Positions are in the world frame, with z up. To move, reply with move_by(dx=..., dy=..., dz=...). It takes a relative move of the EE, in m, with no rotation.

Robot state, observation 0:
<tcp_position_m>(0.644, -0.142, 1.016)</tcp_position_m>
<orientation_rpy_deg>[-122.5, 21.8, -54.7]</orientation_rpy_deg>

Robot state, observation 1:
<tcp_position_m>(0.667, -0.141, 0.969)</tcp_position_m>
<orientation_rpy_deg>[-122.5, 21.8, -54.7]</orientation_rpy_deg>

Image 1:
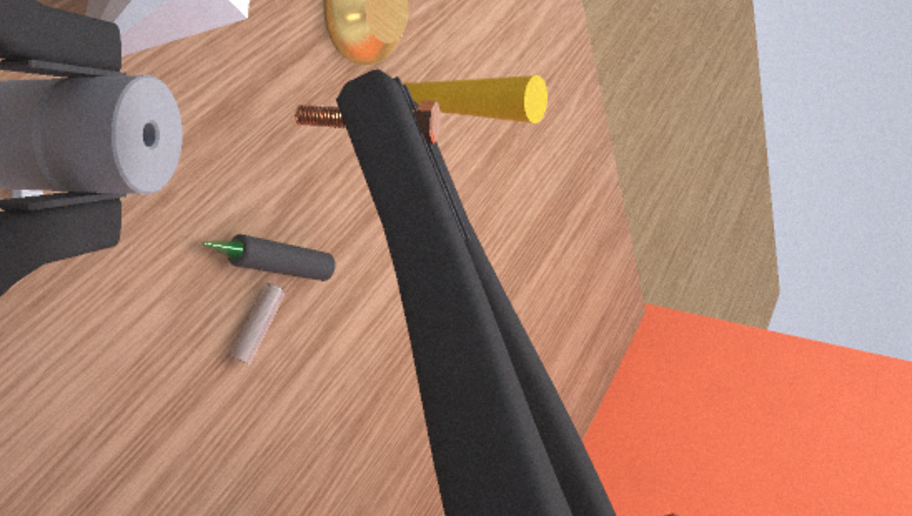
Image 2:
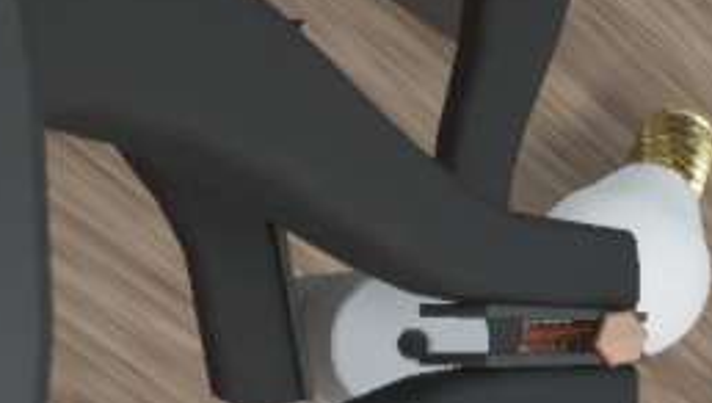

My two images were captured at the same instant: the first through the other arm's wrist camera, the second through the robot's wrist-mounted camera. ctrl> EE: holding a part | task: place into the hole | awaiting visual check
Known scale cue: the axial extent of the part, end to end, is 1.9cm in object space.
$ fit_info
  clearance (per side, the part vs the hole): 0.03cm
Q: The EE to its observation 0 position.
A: move_by(dx=-0.023, dy=-0.001, dz=0.047)

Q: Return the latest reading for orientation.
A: [-122.5, 21.8, -54.7]
